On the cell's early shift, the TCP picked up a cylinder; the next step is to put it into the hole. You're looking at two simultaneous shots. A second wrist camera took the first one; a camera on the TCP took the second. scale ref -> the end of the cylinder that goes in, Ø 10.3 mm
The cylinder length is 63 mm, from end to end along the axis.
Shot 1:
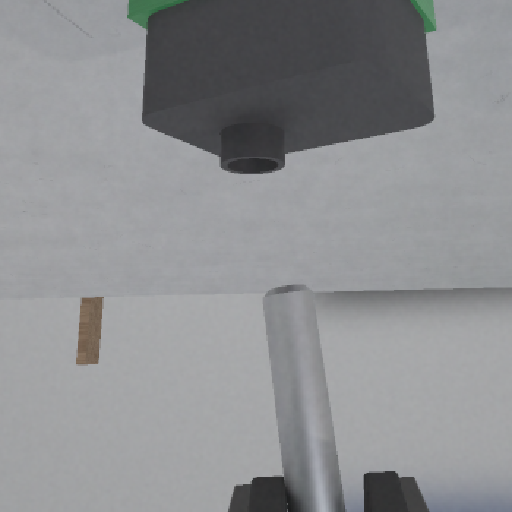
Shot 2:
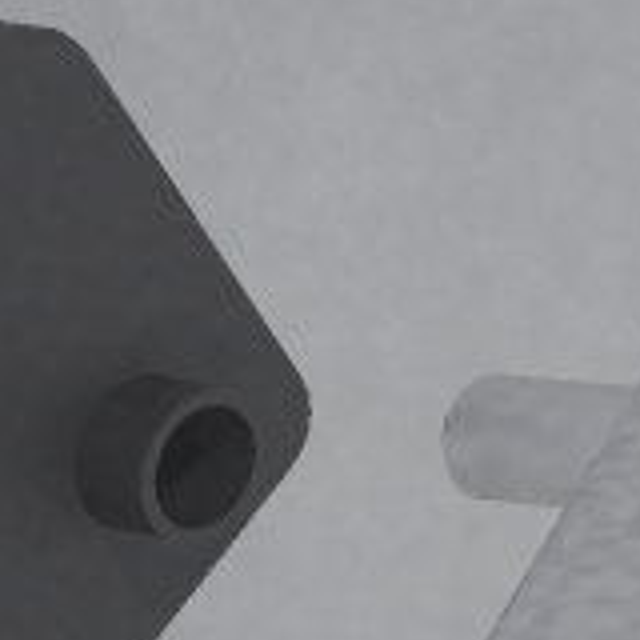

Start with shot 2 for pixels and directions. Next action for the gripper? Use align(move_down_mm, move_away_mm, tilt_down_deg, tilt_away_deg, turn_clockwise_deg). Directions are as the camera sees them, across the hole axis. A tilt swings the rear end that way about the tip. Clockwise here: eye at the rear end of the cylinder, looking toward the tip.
align(7.4, 0.0, 5, 4, 0)
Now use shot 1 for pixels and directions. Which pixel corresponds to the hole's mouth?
(252, 165)
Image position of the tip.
(286, 287)
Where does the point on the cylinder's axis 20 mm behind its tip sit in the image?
(301, 394)
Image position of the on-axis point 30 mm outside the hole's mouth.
(254, 315)
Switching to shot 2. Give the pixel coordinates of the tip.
(473, 434)
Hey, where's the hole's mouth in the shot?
(206, 467)
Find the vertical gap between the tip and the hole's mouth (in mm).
24.8
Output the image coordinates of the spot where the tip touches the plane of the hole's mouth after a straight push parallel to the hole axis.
(233, 383)
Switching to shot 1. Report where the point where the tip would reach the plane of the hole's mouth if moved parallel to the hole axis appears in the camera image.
(283, 169)
